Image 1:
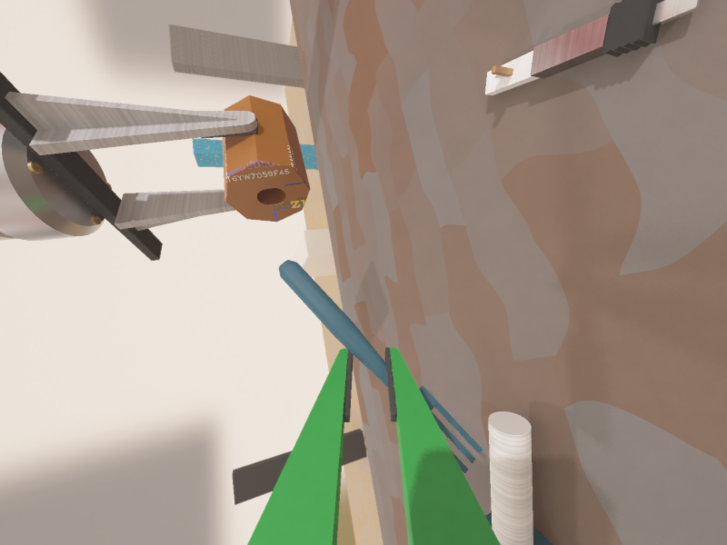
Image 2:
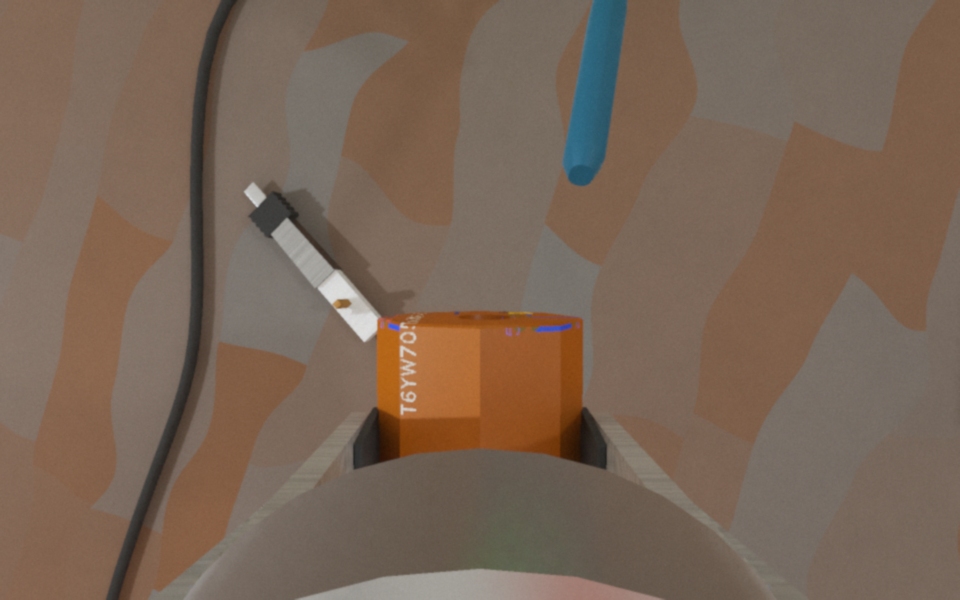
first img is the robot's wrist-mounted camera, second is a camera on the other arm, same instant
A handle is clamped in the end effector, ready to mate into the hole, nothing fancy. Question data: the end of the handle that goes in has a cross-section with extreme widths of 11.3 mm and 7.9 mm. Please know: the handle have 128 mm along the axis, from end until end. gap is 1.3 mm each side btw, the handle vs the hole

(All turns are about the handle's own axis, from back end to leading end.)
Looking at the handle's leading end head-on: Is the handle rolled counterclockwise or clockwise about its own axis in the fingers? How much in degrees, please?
10° counterclockwise
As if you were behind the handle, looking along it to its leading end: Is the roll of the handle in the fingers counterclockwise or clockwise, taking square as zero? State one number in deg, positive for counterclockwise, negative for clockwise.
-10
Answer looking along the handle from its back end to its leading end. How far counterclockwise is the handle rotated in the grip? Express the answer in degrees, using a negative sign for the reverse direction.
-10
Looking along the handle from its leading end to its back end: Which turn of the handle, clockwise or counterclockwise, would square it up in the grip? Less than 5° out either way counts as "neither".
clockwise
